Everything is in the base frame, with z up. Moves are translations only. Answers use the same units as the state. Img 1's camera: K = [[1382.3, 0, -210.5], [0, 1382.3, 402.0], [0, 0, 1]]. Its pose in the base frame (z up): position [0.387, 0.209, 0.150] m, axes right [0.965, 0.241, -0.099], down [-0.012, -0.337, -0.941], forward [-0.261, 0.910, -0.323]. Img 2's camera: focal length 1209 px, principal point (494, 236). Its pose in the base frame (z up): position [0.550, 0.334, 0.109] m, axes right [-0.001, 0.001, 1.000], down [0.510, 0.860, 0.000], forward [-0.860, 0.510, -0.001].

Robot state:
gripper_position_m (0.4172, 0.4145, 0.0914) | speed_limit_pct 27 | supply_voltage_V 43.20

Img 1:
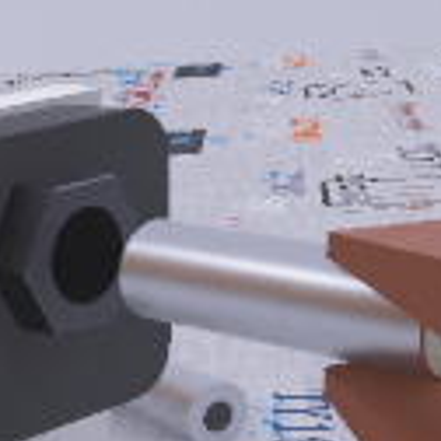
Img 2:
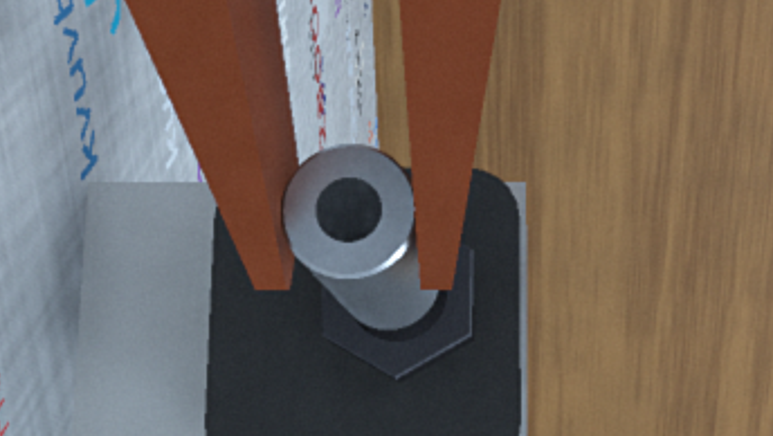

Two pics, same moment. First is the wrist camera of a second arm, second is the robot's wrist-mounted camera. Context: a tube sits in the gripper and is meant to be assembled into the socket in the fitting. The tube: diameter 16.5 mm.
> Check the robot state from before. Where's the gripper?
(0.4172, 0.4145, 0.0914)
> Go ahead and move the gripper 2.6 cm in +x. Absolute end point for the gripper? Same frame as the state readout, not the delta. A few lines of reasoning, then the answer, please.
Now at (0.4172, 0.4145, 0.0914)
Move by (0.0260, 0.0000, 0.0000)
x: 0.4172 + 0.0260 = 0.4432
y: 0.4145 + 0.0000 = 0.4145
z: 0.0914 + 0.0000 = 0.0914
So: (0.4432, 0.4145, 0.0914)
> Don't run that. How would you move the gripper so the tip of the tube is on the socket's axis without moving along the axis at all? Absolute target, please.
(0.4171, 0.4144, 0.0916)
